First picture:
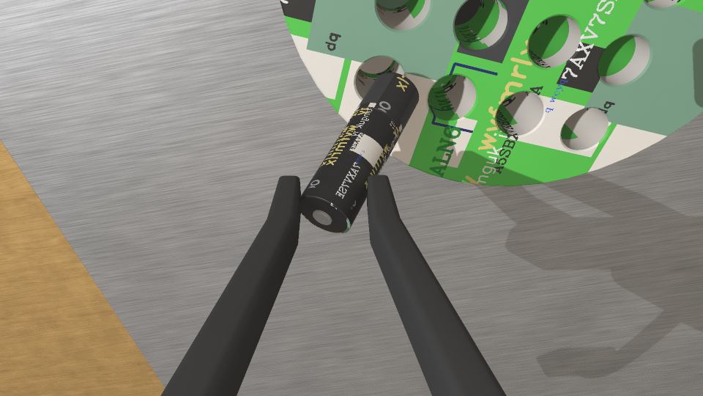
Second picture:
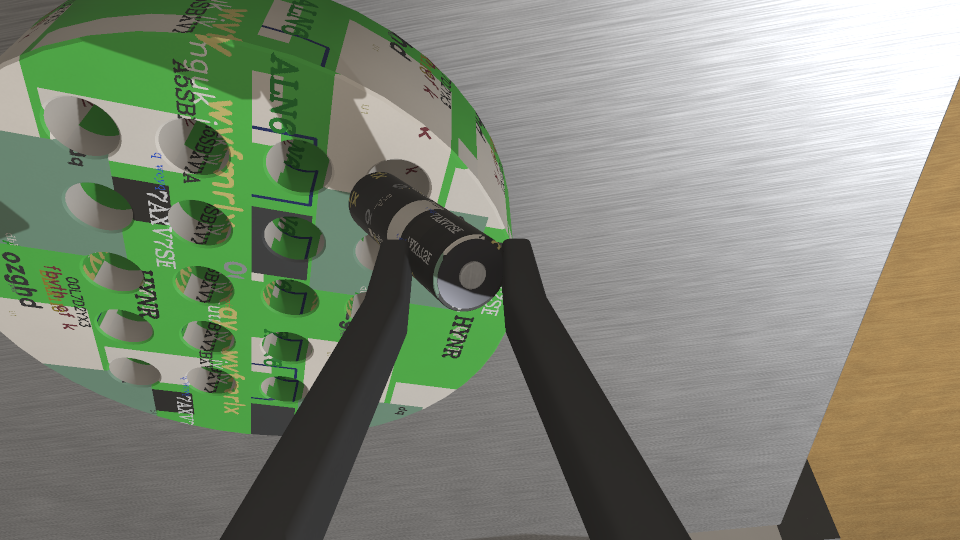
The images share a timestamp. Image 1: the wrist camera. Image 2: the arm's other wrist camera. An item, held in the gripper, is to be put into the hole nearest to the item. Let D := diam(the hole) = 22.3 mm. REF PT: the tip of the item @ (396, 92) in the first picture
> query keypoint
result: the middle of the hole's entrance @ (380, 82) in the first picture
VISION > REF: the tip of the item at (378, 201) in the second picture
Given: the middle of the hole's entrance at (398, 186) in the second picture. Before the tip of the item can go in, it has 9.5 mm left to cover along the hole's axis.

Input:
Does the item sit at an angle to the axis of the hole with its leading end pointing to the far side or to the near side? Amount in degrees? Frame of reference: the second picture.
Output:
26° to the far side
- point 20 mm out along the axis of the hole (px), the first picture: (384, 99)
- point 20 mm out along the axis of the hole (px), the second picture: (394, 223)
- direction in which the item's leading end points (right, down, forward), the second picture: [-0.47, -0.35, 0.81]
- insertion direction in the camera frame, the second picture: [-0.03, -0.71, 0.70]
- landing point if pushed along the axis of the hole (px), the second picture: (380, 184)
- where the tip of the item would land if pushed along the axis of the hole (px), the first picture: (394, 84)
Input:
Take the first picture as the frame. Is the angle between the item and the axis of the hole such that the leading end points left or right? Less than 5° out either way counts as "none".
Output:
right
